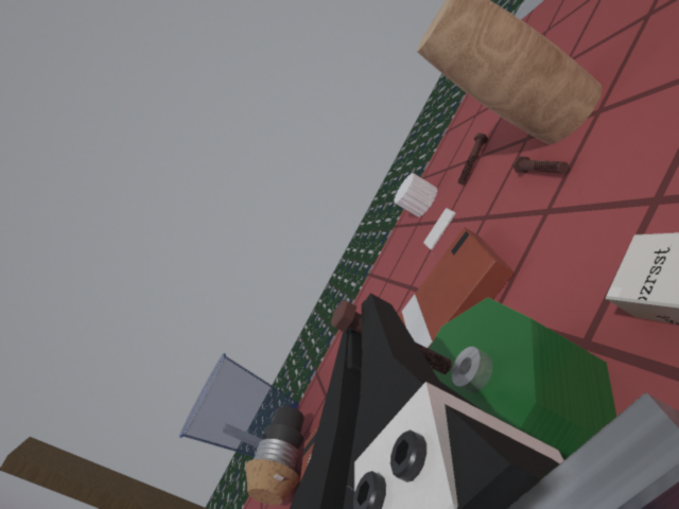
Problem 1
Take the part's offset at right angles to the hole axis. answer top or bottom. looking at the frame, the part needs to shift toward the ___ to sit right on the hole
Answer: top
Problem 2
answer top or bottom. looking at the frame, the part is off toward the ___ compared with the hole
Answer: bottom
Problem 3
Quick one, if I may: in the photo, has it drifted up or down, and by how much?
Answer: Down, 3 mm
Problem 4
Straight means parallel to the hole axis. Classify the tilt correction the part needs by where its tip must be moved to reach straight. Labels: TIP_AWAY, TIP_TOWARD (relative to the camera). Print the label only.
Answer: TIP_TOWARD
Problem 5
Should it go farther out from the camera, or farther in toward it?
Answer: Farther in toward the camera, 6 mm.
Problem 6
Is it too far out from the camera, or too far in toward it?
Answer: Too far out from the camera, 6 mm.
